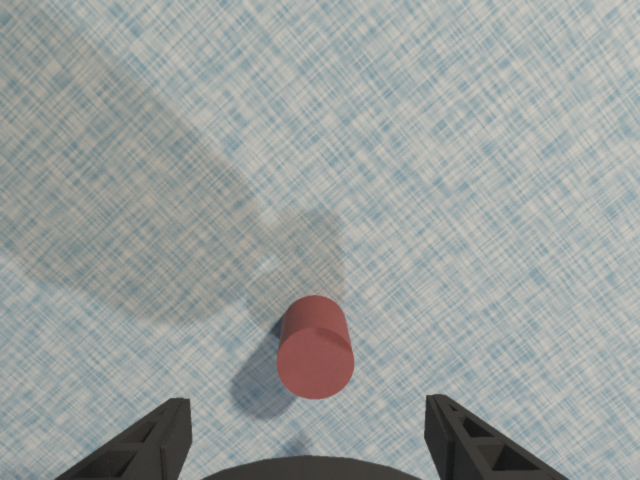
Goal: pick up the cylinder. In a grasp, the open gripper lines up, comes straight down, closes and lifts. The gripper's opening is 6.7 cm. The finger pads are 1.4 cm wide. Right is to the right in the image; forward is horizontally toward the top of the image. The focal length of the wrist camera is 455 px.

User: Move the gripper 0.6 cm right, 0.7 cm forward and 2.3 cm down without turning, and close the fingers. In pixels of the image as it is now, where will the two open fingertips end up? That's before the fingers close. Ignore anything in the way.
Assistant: [225, 360] and [425, 357]

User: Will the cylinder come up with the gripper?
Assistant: No
